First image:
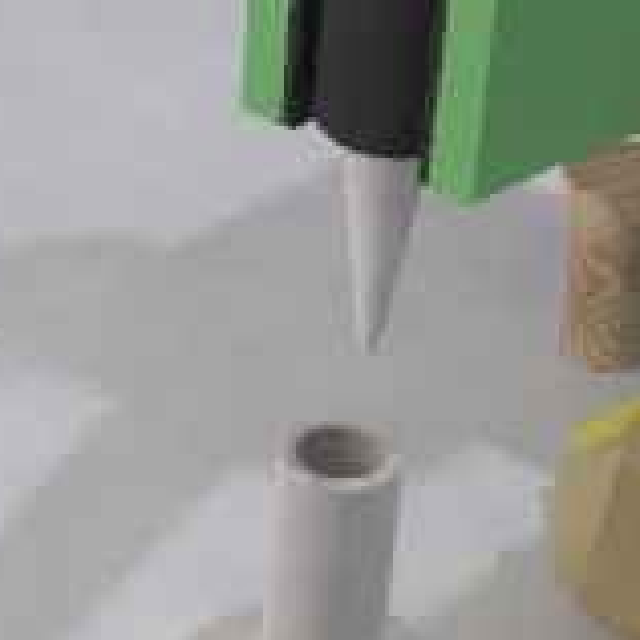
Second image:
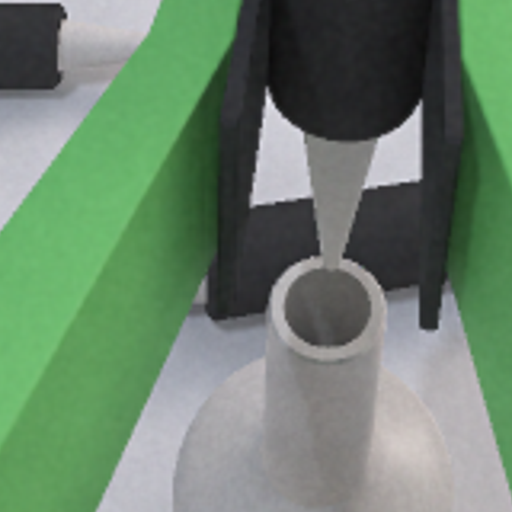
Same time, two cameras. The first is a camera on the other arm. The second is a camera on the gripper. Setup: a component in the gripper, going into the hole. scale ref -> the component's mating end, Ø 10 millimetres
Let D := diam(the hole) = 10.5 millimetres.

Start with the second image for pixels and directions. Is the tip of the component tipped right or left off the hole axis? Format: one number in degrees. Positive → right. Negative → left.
0
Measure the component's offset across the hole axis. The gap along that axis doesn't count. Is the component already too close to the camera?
Yes
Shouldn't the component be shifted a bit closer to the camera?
No
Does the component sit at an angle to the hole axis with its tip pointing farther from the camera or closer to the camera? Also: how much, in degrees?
0 deg
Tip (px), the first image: (368, 349)
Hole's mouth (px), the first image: (341, 452)
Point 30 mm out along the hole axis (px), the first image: (363, 213)
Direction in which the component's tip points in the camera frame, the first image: [-0.05, 0.84, 0.54]
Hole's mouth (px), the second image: (327, 306)
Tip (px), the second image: (331, 262)
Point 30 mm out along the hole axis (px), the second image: (341, 124)
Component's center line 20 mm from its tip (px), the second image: (341, 134)
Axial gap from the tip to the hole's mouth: 12 mm
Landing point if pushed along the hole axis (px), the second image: (325, 331)
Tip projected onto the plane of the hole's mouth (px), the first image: (359, 440)
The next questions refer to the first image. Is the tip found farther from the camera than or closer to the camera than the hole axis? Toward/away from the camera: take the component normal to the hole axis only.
Farther
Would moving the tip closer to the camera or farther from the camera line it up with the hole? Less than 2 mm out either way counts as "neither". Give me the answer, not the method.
Closer
